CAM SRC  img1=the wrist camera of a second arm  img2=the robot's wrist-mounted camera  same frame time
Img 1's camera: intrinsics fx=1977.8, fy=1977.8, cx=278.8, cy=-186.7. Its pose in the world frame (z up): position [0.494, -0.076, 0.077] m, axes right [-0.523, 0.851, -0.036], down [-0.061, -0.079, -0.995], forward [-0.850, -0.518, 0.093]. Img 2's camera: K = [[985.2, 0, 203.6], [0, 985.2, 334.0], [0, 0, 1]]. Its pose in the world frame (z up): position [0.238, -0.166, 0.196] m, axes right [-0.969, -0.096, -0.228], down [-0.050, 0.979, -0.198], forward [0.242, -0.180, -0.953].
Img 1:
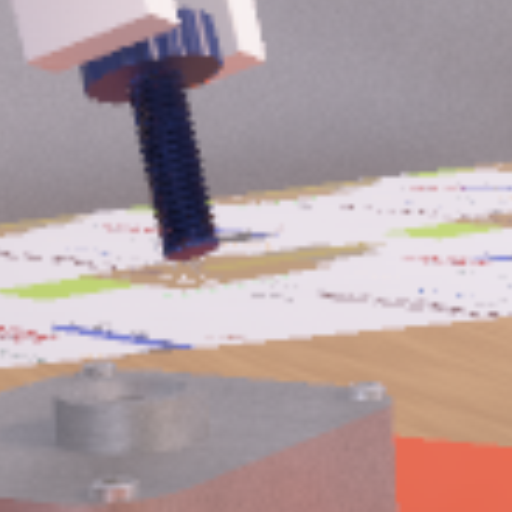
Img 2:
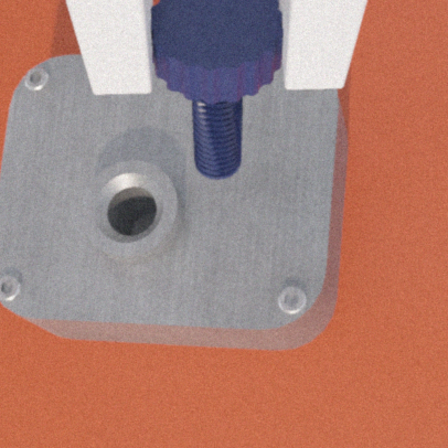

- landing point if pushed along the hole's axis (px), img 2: [234, 189]
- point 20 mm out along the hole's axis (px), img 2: [92, 168]
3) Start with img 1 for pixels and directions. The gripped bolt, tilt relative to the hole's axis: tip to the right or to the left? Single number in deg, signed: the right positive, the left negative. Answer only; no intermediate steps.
10
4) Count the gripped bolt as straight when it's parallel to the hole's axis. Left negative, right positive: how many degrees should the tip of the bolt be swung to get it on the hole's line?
-10°
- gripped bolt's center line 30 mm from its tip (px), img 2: [216, 22]
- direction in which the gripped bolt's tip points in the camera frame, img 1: [0.23, 0.89, -0.40]
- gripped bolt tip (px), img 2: [217, 162]
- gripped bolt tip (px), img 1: [192, 253]
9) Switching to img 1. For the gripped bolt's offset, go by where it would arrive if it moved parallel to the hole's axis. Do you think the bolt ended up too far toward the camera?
No
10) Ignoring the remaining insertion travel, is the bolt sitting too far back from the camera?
Yes.
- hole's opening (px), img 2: [128, 207]
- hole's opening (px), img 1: [131, 389]
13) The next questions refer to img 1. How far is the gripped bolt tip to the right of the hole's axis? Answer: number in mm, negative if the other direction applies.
8
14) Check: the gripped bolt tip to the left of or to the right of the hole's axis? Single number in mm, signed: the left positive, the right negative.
-8
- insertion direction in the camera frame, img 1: [0.04, 1.00, -0.09]
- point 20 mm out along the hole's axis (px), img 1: [126, 220]
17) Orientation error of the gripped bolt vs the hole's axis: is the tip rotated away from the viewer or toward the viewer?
toward
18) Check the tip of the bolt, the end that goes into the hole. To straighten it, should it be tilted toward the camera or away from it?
Away from it
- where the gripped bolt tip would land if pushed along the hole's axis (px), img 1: [195, 359]
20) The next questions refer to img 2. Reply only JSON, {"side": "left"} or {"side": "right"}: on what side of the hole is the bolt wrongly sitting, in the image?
{"side": "right"}
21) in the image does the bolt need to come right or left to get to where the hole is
left
